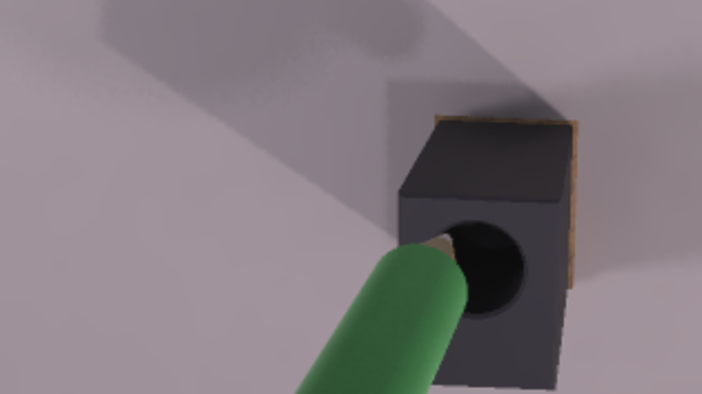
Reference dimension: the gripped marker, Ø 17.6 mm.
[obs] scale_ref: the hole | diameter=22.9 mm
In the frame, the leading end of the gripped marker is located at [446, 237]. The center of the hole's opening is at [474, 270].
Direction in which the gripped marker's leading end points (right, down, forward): [0.09, -0.28, 0.96]

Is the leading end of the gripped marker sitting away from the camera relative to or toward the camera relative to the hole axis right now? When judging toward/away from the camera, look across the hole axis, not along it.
Toward

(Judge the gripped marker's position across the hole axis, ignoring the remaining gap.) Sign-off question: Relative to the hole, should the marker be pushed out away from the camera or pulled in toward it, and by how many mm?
Out away from the camera, 20 mm
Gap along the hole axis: 35 mm

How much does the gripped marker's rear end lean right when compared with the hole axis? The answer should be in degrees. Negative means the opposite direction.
-3

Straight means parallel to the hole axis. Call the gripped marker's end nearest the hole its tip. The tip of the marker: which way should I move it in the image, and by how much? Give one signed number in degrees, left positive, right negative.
3°
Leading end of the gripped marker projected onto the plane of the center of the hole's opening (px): [469, 181]
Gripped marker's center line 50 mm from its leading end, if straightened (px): [398, 355]
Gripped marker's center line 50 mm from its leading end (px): [377, 367]

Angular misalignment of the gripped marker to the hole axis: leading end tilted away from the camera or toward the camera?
Toward

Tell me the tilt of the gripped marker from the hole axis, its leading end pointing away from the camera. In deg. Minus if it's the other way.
-4
